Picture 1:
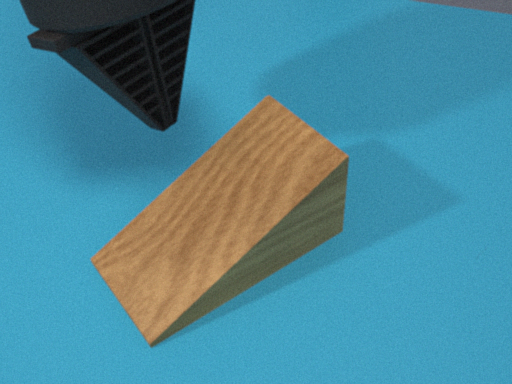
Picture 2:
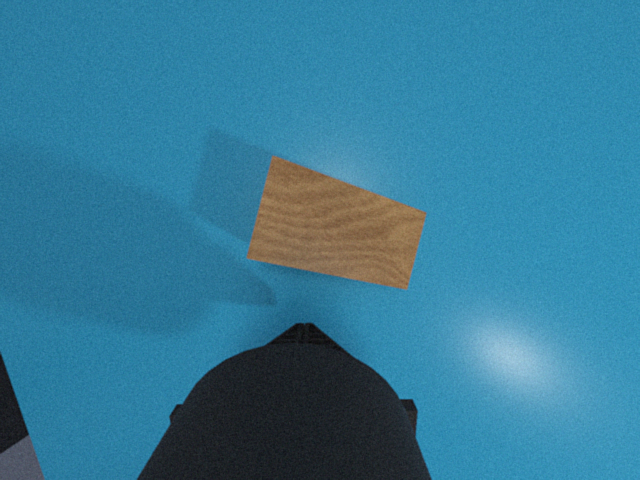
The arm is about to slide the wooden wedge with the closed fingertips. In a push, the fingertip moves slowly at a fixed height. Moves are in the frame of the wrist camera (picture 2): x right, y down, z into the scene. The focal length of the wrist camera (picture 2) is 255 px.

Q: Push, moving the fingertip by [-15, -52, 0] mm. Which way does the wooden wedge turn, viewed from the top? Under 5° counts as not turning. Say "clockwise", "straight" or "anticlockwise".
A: clockwise

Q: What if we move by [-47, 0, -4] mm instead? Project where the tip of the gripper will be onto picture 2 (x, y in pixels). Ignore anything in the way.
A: [225, 332]

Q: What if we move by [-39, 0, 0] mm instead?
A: [240, 329]
